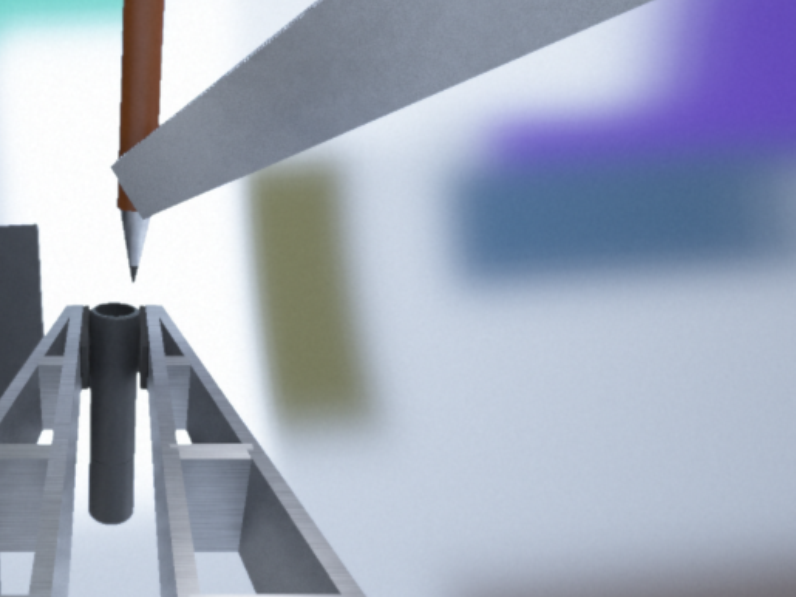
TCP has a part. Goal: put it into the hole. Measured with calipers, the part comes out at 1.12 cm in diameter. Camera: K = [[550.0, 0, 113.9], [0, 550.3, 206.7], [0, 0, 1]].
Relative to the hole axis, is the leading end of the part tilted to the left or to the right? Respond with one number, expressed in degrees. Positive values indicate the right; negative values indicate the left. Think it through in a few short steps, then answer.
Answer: Leading end at [133, 283]
50 mm back along its center line: [140, 104]
If it were straight, that would be at [137, 104]
The difference has a component of 2.2 px to the right
At about 3.71 px/mm, that's 2.2 / 3.71 = 0.6 mm
Its rear end leans asin(0.6 / 50) = 1° that way, so its leading end points to the left
Answer: -1
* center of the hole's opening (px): [115, 309]
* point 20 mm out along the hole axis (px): [116, 241]
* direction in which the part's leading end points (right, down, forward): [-0.03, 0.99, 0.16]
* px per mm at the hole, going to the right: 3.5
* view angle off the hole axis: 70°
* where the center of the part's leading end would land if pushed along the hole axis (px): [132, 310]
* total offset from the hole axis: 5.0 mm
